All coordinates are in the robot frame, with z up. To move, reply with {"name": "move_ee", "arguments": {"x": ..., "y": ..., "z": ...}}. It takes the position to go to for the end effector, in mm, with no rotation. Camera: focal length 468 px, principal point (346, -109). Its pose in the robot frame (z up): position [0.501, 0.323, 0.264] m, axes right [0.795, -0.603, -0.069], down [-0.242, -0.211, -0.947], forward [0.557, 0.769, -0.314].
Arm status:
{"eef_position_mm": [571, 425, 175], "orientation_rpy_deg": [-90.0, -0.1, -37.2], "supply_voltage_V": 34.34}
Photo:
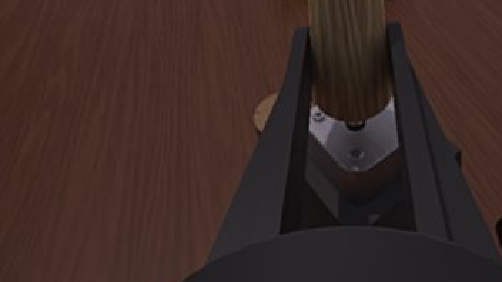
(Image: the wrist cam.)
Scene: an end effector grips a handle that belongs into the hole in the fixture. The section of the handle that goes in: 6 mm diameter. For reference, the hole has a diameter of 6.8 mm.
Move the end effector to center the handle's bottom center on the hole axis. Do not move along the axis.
{"name": "move_ee", "arguments": {"x": 572, "y": 426, "z": 175}}
